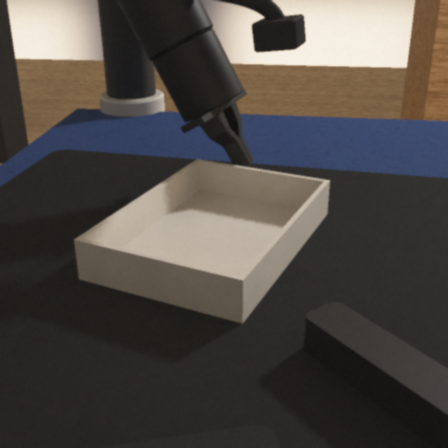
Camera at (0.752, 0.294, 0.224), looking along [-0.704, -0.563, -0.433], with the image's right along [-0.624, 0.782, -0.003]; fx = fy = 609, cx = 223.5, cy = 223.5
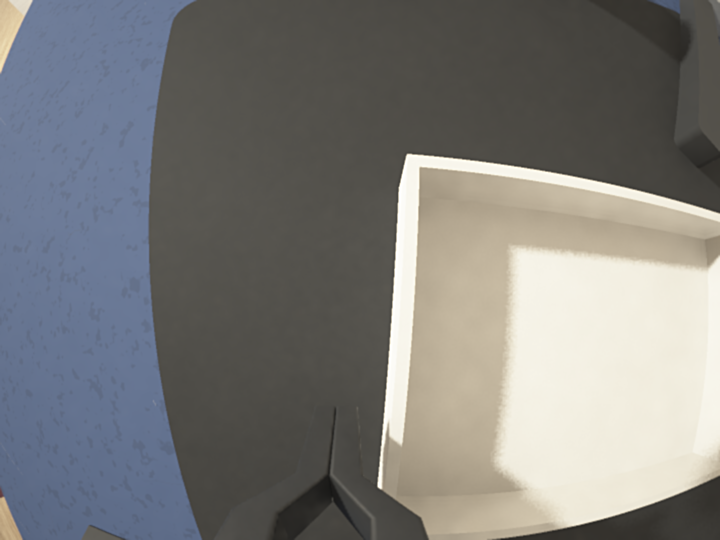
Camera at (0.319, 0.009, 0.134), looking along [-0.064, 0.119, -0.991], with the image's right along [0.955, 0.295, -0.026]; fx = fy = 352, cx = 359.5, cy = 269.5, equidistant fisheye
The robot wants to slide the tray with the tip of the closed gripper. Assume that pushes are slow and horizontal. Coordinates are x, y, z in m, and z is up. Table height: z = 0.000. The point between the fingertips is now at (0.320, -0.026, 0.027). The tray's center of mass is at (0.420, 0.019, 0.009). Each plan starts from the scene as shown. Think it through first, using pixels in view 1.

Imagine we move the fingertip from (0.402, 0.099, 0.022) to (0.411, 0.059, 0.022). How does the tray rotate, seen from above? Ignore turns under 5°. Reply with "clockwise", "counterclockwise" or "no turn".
Center of mass: (215, 232)
Path: (315, 239) to (262, 228)
Looking along the push, its line passes 0.001 m left of the center of mass.
That leaves almost no lever to turn it.
Answer: no turn

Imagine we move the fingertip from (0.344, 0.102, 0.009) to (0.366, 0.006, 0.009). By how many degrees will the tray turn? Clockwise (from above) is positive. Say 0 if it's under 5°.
Center of mass: (215, 232)
Path: (354, 229) to (242, 207)
Looking along the push, its line passes 0.055 m right of the center of mass.
Pushing on the right turns it counterclockwise.
Answer: -36

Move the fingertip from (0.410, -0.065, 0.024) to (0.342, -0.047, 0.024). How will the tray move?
Center of mass: (215, 232)
Path: (146, 186) to (213, 169)
Looking along the push, its line passes 0.084 m left of the center of mass.
Pushing on the left turns it clockwise.
Answer: It slides, and turns clockwise by about 10° (seen from above).
